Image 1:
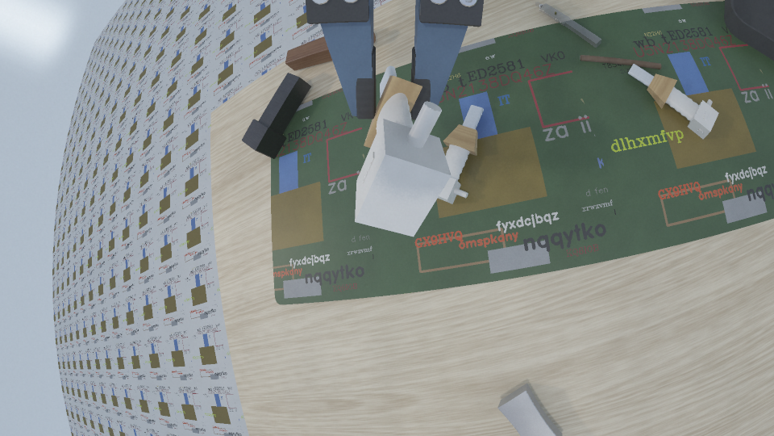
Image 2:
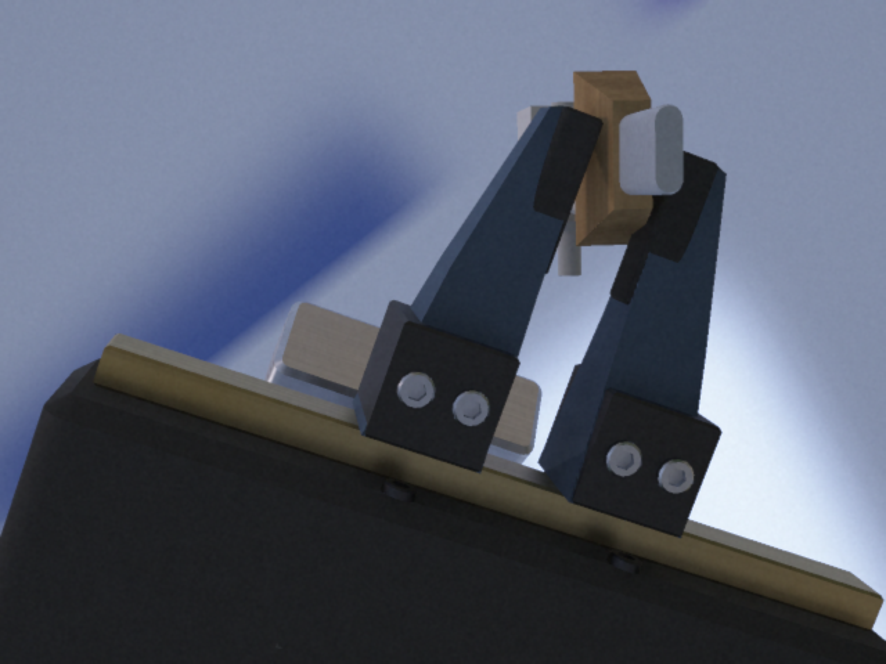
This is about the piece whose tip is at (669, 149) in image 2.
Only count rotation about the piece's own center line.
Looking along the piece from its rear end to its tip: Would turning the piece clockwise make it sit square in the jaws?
No
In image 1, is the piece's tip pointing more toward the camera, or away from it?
Away
